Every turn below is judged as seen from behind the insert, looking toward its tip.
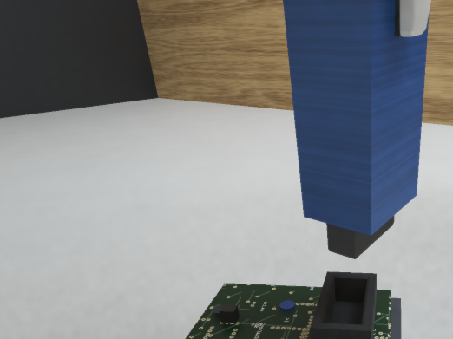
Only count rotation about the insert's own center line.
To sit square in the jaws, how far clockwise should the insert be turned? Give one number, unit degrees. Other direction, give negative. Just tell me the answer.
-2
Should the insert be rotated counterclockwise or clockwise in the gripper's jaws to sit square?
counterclockwise
